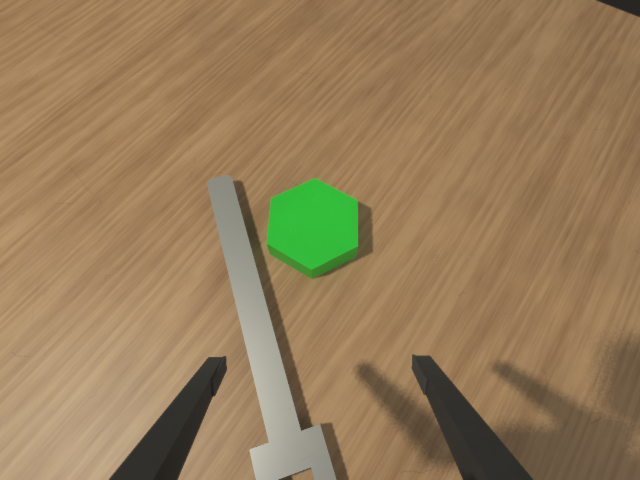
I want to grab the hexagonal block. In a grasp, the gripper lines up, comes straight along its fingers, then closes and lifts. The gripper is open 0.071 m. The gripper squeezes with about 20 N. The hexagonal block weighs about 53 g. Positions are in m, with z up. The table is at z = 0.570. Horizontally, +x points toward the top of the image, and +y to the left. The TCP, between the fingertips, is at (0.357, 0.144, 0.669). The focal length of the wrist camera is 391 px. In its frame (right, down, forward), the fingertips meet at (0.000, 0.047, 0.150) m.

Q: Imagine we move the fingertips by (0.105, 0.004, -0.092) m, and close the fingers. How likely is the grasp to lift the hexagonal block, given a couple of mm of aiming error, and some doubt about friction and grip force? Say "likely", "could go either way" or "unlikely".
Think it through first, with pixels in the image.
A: Open fingertips: (263, 225) and (363, 224)
Their height above the table: 0.007 m
Way in: clear.
The fingers overlap it by 0.016 m from their tips.
Width at the pads: 0.060 m
Once gripped, the pads press on it head-on.
Weight: about 53 g
Center of mass: (313, 227)
The pads can hold that.
Answer: likely

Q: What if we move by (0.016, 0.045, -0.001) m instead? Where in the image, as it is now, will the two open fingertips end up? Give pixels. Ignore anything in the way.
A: (120, 323) and (296, 321)

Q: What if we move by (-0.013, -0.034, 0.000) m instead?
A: (314, 399) and (506, 398)
